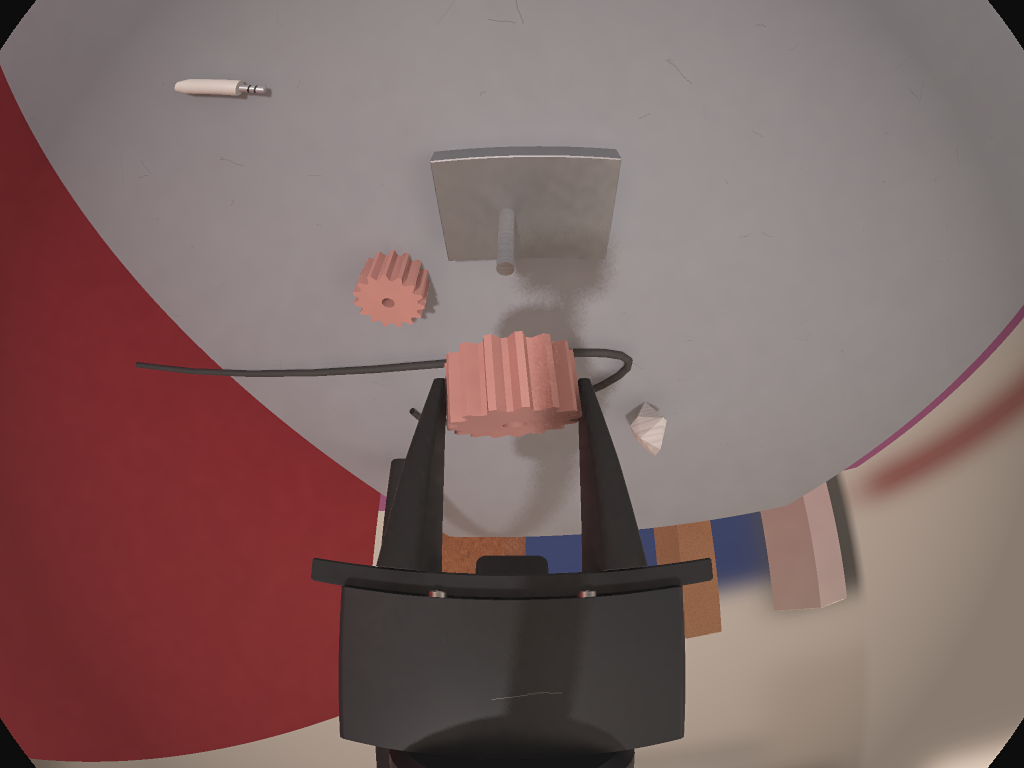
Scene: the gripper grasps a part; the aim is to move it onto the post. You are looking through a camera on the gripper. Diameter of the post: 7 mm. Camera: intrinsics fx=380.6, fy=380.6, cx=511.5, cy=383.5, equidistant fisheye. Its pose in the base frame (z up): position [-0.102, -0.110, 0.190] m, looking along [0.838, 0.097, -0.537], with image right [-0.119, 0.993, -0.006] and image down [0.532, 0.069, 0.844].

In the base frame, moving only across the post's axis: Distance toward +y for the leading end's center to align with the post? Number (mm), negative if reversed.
-2.2
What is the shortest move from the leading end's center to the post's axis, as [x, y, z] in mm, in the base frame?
[-2.3, -2.2, 0.0]
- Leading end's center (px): [509, 359]
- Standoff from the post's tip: 41.1 mm
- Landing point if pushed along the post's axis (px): [510, 273]
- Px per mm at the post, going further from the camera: 2.0
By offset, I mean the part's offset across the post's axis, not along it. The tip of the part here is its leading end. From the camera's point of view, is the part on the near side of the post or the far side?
The far side.
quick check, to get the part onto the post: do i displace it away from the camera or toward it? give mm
toward the camera, 2.5 mm
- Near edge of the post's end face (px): [505, 261]
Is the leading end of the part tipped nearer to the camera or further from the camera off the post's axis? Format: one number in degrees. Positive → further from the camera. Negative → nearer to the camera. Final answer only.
-14.1
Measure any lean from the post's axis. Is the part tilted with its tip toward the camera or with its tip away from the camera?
It's tilted 14.1° with its tip toward the camera.
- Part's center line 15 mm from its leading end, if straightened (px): [508, 401]
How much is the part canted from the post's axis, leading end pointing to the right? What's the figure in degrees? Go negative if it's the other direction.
-5.5
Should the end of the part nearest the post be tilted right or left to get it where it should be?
right
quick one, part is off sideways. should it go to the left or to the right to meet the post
to the left
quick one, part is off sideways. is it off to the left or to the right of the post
to the right
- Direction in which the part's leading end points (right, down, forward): [-0.08, -0.95, 0.31]
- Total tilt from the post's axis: 15.1°
